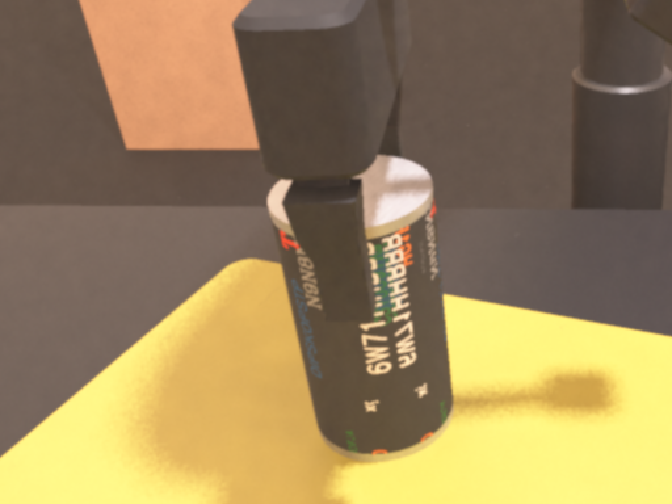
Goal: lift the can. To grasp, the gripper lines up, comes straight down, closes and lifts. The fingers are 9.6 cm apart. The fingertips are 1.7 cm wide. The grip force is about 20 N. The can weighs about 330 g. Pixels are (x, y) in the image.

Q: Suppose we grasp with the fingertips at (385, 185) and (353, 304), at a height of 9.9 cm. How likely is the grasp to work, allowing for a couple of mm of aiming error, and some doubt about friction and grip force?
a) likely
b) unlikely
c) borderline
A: a
